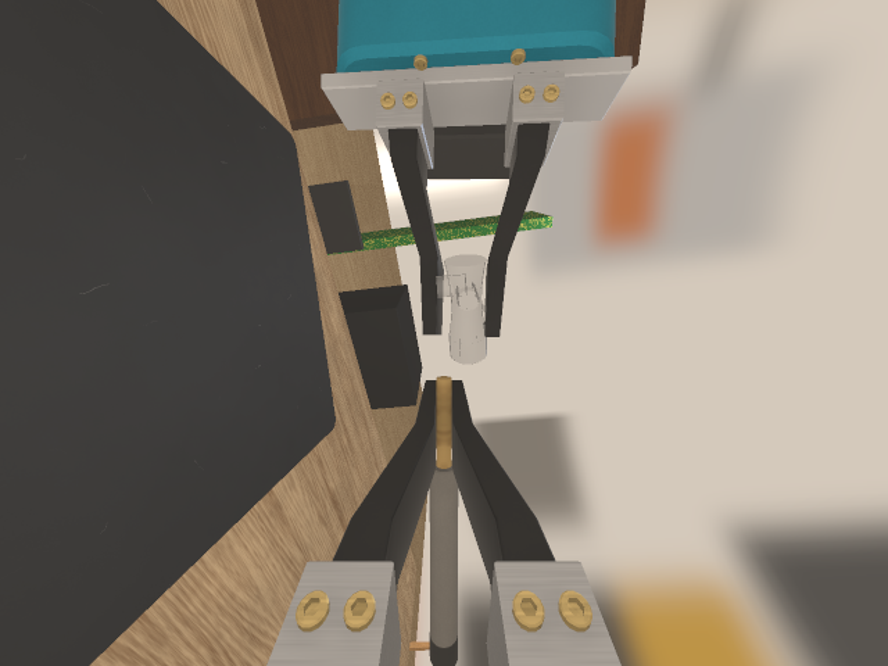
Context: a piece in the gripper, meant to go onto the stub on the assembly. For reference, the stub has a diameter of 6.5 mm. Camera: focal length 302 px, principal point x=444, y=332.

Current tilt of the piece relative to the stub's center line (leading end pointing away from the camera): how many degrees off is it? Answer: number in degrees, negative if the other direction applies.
26
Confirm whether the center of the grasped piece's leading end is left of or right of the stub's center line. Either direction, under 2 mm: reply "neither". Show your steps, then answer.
Leading end at x=468, y=354, stub at x=444, y=377
Gap along the axis ≈ 10.4 mm
Pushed straight on, it lands at x=468, y=378
Its miss has a component of 24.2 px right
Scale that way ≈ 2.39 px/mm
Offset = 24.2 / 2.39 = 10.1 mm
Answer: right
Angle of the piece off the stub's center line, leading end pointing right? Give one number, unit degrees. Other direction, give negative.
3
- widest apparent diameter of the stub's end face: 15 px
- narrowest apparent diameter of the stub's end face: 3 px
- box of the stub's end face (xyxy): [436, 376, 451, 379]
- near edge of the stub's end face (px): x=443, y=379
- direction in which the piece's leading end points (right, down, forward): [0.07, 0.87, 0.49]
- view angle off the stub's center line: 78 degrees
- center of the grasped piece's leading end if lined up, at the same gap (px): x=444, y=353
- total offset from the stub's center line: 10.3 mm
